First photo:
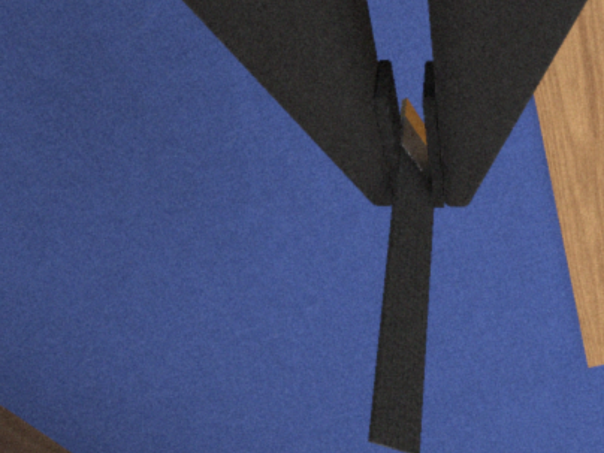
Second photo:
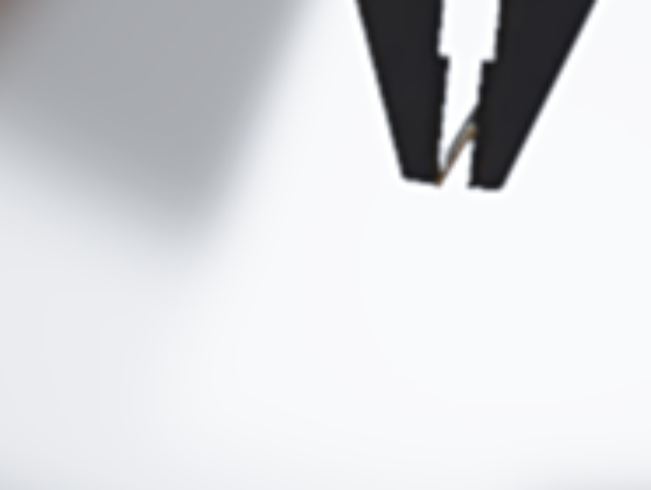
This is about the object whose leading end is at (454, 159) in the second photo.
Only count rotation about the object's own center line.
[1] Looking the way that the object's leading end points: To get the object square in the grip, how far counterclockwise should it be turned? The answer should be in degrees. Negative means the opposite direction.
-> -25
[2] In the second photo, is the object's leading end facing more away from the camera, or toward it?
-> toward
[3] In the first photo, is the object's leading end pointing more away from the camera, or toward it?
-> away
